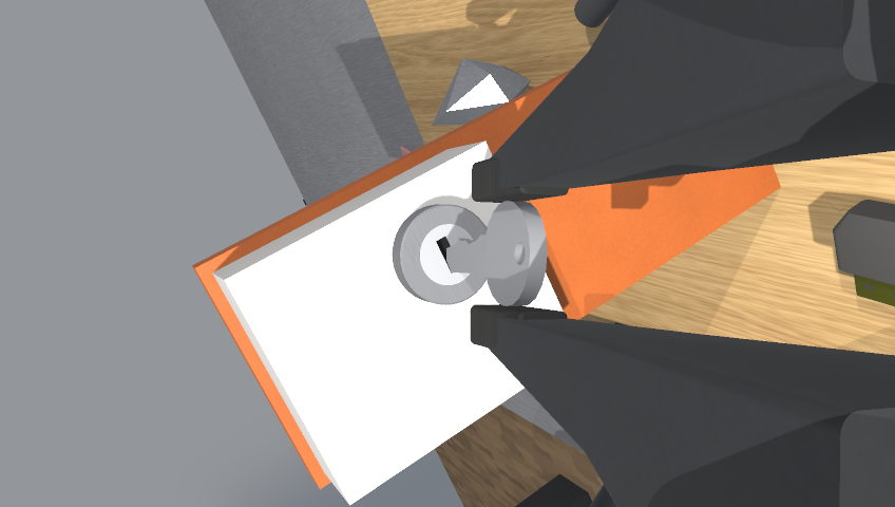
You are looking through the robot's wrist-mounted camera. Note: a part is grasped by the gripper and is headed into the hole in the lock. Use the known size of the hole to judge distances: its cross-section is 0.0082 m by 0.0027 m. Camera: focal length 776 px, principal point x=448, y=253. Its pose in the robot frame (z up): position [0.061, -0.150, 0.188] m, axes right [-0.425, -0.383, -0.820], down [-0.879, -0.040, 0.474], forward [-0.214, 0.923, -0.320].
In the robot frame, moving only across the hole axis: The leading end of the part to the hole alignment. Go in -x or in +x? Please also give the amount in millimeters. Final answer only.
1.2 mm -x
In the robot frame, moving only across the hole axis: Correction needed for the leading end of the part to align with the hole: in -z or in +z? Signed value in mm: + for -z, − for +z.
1.4
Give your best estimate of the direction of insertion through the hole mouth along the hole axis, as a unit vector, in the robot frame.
[0.00, 1.00, 0.00]
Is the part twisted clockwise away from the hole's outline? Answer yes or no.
Yes
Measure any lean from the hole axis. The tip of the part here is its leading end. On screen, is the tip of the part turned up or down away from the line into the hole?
down
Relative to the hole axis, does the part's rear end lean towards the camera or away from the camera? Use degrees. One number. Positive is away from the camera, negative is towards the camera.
-2
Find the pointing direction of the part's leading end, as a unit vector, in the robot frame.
[-0.05, 1.00, 0.00]
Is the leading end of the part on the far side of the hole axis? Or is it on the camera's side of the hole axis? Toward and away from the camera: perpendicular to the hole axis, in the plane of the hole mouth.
Camera's side
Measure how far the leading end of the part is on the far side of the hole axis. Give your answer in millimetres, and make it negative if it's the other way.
-1.9
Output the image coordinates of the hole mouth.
x=448, y=254
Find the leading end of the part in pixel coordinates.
x=451, y=254
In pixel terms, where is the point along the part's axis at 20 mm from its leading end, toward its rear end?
x=489, y=253
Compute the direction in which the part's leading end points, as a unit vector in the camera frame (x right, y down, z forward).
[-0.36, 0.00, 0.93]
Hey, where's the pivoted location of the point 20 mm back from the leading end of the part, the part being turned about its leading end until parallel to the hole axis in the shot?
x=491, y=258
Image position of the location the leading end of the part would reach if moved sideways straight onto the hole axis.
x=458, y=255
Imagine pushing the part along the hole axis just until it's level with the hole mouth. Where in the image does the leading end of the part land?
x=440, y=252
